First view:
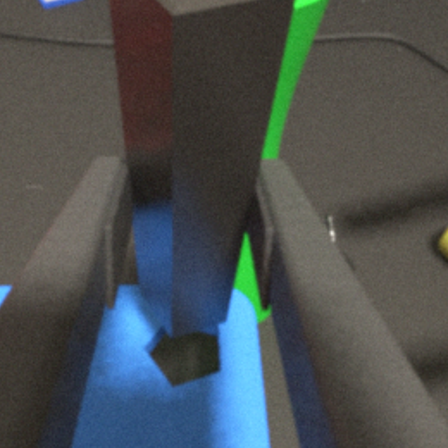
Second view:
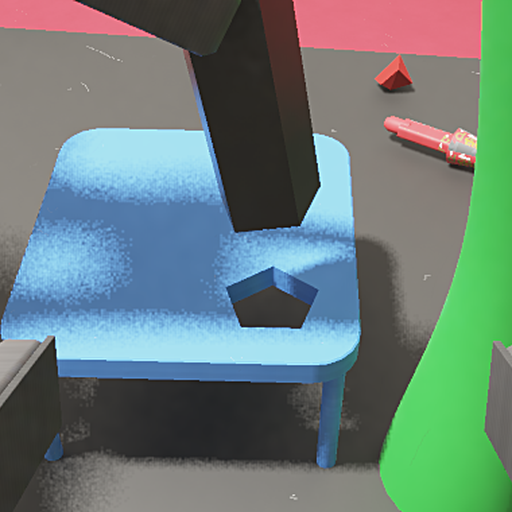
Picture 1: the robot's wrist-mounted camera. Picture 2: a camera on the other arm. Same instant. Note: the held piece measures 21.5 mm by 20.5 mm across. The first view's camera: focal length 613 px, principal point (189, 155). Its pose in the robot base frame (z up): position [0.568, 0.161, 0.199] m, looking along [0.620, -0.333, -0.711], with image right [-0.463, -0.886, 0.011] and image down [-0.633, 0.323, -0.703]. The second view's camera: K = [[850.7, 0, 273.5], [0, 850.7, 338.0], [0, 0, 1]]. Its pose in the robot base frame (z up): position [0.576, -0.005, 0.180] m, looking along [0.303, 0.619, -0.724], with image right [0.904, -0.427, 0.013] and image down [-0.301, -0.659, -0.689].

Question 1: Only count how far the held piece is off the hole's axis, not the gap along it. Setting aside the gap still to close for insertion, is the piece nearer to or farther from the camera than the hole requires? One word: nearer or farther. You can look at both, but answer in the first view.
nearer
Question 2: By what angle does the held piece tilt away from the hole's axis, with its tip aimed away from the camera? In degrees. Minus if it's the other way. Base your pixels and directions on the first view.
10.0
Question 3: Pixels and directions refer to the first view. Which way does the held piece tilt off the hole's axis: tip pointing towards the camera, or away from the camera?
Away
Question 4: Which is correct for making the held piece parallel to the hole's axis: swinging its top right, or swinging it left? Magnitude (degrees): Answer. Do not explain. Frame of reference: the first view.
Left, 0.9 deg
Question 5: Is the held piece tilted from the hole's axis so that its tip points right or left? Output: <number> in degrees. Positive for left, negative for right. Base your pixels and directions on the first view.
0.9
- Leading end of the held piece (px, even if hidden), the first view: (187, 295)
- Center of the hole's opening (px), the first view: (185, 347)
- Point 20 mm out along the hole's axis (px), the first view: (186, 309)
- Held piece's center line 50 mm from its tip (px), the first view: (194, 184)
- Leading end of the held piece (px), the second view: (269, 203)
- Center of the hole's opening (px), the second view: (271, 299)
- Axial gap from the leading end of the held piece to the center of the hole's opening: 27.8 mm
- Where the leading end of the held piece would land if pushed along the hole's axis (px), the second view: (268, 299)
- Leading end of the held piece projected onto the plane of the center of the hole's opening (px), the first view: (186, 350)
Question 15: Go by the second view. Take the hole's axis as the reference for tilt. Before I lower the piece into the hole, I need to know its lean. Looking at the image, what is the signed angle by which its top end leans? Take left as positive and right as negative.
10.0°
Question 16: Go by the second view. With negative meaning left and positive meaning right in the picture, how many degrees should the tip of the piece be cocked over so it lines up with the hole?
-10.0°
